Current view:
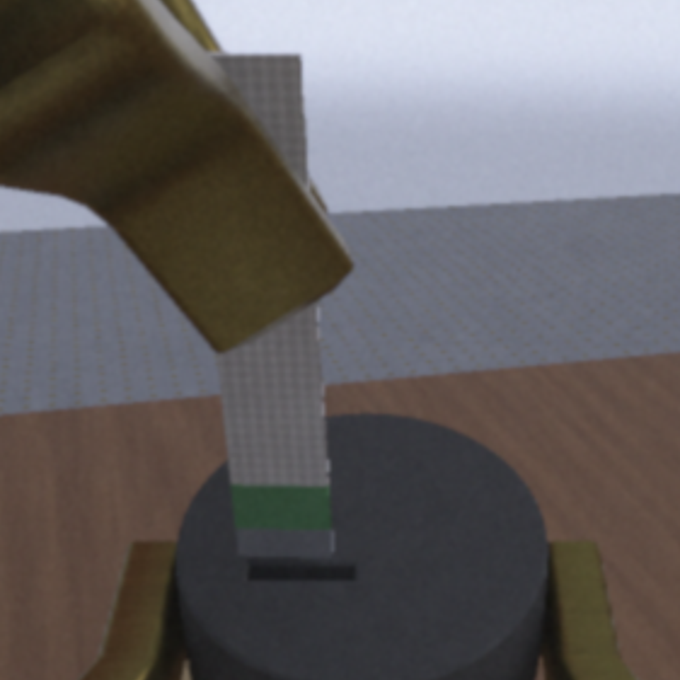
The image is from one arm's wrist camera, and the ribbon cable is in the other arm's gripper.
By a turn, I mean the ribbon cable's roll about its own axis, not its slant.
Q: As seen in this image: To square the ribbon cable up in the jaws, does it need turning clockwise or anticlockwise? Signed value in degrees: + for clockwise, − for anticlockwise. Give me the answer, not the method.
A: -19
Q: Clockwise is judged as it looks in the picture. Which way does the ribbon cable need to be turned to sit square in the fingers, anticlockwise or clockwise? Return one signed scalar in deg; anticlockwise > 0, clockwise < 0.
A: 19
